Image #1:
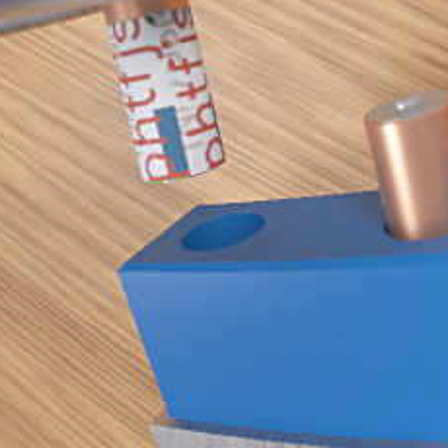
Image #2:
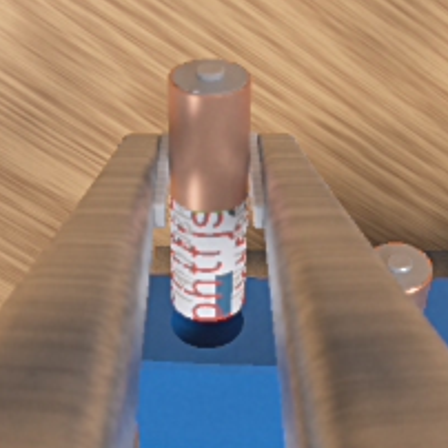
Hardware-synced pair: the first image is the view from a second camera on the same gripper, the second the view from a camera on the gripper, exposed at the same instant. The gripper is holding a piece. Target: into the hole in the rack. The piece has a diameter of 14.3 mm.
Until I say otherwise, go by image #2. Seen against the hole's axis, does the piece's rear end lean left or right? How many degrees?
0°

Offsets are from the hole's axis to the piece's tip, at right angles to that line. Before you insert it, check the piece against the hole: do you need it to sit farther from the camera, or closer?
Farther

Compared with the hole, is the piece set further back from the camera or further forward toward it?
Further forward

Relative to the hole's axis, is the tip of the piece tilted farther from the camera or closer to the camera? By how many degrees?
6° closer

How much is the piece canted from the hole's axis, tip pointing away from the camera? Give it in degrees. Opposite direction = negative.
-6

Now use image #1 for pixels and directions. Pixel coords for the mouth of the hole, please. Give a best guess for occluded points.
[222, 231]

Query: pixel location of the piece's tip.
[184, 171]

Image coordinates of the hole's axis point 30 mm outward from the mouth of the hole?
[175, 73]

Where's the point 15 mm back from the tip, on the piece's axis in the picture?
[164, 84]

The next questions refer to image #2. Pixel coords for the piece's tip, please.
[207, 297]

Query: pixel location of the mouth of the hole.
[207, 320]

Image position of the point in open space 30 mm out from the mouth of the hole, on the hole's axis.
[207, 220]

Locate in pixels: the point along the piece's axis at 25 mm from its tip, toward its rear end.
[208, 197]

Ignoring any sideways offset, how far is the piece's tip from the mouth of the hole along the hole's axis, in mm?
14.3 mm

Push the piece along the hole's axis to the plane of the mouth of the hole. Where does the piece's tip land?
[207, 342]

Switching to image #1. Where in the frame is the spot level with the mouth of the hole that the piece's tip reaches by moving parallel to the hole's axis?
[207, 246]
